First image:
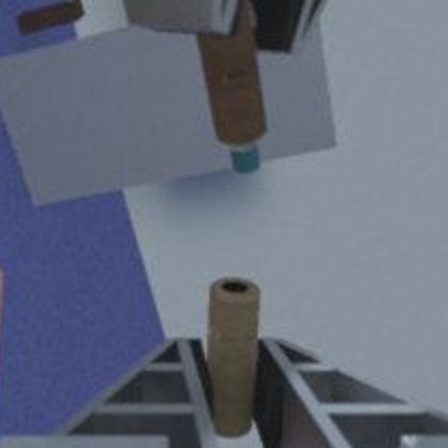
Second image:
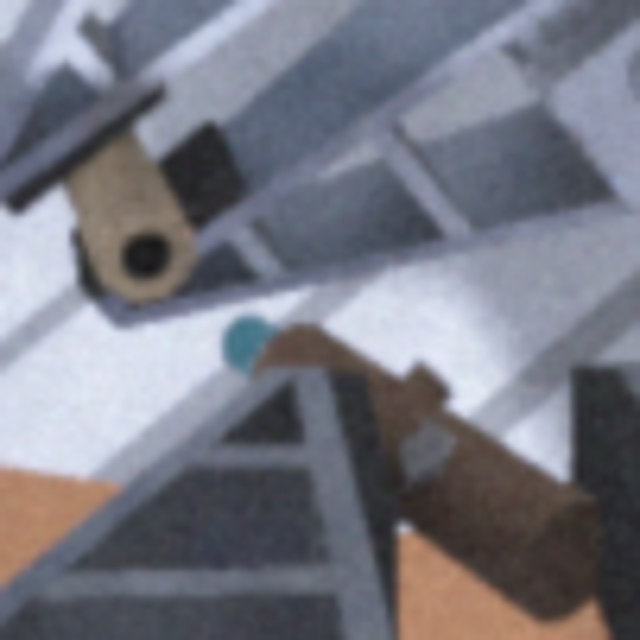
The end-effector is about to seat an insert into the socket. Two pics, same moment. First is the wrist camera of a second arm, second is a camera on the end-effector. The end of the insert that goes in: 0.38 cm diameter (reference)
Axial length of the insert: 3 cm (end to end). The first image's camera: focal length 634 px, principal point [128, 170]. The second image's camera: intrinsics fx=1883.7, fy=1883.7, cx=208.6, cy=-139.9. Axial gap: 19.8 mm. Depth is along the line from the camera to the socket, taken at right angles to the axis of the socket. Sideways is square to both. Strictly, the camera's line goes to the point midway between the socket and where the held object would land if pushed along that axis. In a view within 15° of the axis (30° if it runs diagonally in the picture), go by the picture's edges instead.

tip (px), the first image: [247, 166]
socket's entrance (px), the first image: [235, 287]
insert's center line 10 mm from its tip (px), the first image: [236, 101]
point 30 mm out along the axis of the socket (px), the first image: [245, 88]
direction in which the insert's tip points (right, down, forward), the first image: [0.24, 0.82, 0.52]
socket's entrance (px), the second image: [146, 256]
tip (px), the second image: [243, 339]
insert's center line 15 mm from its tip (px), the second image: [388, 439]
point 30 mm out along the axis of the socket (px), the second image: [239, 453]
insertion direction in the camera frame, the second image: [-0.22, -0.19, 0.96]
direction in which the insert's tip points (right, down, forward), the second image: [-0.55, -0.18, 0.82]
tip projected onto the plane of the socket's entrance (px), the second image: [180, 224]
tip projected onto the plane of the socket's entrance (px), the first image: [239, 298]
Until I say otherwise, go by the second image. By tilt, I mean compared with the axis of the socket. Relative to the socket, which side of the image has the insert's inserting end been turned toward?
Left
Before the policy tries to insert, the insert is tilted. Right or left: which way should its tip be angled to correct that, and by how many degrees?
Right, 18 degrees
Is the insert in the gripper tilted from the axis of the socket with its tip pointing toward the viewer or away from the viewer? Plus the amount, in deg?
toward, 10 degrees
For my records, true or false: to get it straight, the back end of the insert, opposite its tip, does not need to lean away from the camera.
True
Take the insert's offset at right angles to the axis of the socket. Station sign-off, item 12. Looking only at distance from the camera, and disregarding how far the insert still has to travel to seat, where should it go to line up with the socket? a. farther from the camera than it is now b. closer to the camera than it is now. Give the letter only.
a
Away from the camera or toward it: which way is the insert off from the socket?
toward
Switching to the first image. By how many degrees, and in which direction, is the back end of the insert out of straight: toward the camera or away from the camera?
18°, toward the camera
